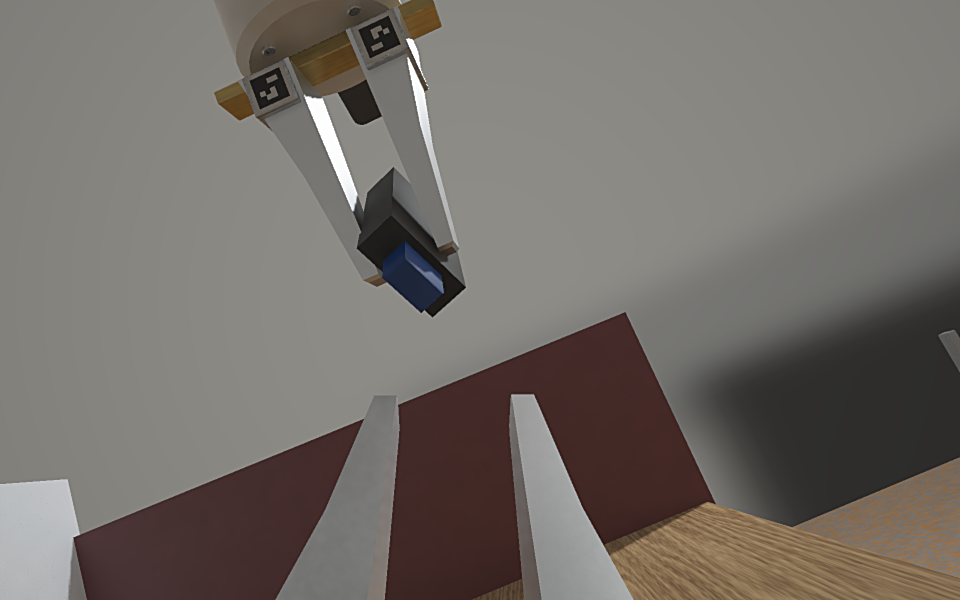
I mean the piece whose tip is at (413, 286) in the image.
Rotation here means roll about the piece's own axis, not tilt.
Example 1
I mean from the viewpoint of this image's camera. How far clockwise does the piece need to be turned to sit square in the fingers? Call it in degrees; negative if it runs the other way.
19.6

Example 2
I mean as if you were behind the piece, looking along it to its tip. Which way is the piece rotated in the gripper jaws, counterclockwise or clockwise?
clockwise

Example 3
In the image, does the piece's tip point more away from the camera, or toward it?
toward

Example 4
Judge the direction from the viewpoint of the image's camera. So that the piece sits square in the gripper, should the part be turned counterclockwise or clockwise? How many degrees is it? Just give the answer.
19.6 degrees clockwise
